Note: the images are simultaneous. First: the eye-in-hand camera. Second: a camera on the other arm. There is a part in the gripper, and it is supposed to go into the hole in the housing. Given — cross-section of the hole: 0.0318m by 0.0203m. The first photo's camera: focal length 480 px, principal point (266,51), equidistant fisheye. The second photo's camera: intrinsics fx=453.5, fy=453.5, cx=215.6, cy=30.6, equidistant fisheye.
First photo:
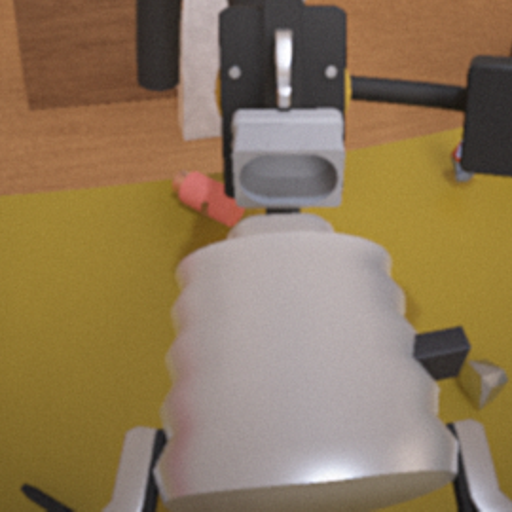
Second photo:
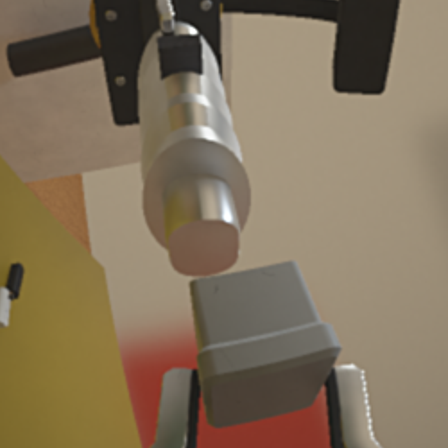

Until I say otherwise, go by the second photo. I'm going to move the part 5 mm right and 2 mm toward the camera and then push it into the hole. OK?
No. Tilt the part's back end 3° left and 4° away from the camera, pivoting on its leading end. Then make that move, and guide it straight in.
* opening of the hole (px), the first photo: (288,180)
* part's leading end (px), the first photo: (280,238)
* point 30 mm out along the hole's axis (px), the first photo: (290,247)
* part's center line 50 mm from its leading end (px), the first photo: (299,387)
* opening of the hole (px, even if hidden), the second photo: (242,309)
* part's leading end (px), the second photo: (204,250)
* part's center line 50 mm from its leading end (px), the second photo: (185,128)
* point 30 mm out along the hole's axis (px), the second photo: (216,218)
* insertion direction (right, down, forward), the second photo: [0.20, 0.43, -0.88]
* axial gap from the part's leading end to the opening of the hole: 21 mm
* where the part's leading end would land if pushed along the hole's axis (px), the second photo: (221,318)
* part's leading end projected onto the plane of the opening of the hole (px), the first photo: (280,192)
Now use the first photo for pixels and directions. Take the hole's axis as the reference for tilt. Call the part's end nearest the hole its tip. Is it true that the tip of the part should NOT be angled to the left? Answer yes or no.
yes
